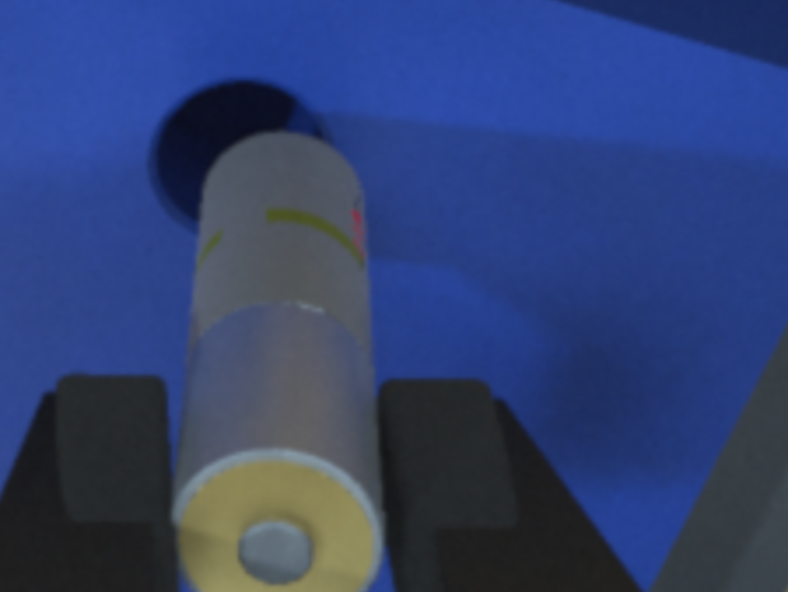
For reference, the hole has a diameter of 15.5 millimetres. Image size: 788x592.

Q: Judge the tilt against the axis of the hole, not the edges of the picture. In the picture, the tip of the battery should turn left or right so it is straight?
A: left
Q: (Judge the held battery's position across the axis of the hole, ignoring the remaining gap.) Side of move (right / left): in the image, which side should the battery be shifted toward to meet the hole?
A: Left
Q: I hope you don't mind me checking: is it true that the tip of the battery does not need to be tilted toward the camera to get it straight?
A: No
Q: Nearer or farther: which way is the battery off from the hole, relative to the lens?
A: Farther
